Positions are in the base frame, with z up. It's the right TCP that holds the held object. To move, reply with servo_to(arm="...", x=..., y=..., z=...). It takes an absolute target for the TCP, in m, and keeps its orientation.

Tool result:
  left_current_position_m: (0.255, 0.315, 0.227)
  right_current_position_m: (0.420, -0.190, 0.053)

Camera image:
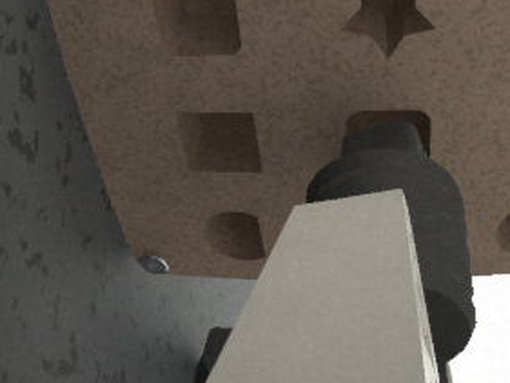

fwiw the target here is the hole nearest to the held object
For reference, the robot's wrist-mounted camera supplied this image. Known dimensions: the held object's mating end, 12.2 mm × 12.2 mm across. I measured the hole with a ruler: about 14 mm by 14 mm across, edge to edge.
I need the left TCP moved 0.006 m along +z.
servo_to(arm="left", x=0.255, y=0.315, z=0.233)
